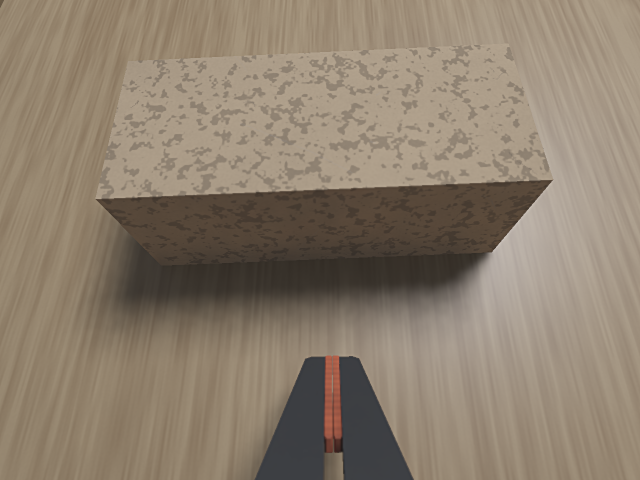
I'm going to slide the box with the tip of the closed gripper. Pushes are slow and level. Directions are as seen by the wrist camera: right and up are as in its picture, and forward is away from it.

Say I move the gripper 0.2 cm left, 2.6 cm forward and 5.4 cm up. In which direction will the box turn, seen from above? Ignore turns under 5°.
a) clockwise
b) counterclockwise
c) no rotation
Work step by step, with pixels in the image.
The push goes from (332, 362) to (323, 183).
In the image, it goes mostly up.
The center of mass is at (321, 163). Projected to the push's height, it's at (322, 176).
The push's line passes through the center of mass.
Pushing up, through the center of mass, slides it with almost no turn.
Answer: c

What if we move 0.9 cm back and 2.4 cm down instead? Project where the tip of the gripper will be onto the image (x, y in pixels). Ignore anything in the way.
(333, 462)

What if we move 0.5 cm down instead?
(332, 378)

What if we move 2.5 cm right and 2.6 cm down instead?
(418, 453)

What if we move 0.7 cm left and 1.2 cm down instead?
(307, 404)

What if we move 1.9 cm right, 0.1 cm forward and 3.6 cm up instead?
(399, 237)
